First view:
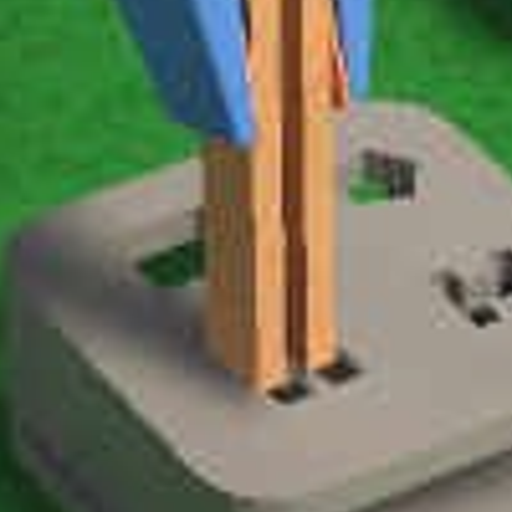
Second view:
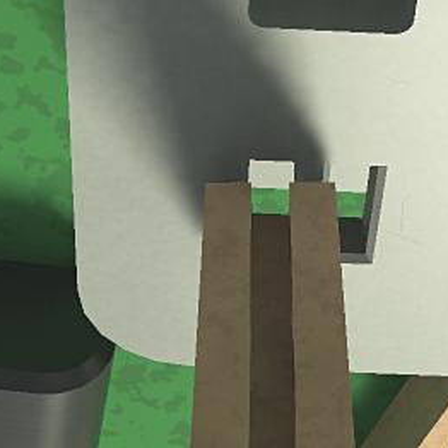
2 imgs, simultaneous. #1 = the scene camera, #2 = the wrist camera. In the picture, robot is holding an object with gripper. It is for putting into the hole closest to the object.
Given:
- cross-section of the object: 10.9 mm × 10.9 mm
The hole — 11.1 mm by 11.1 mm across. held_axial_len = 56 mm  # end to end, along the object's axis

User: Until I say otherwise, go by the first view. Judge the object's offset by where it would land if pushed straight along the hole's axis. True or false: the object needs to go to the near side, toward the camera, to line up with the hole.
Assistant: False
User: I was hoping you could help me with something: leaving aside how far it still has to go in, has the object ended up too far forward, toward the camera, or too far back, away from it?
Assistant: forward
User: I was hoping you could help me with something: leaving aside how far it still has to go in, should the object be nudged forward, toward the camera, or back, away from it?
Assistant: back
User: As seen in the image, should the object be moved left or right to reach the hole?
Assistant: Right
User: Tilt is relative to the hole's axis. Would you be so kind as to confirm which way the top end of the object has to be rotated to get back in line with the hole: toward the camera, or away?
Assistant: Toward
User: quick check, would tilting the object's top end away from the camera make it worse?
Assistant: yes
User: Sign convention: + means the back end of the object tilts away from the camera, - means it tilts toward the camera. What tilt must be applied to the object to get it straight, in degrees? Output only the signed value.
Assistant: -2
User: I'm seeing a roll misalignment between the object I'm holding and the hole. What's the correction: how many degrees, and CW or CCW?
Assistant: 4° CW
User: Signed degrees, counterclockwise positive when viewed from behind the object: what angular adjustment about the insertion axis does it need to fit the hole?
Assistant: -4
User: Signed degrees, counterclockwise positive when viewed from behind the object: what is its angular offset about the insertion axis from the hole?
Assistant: +4
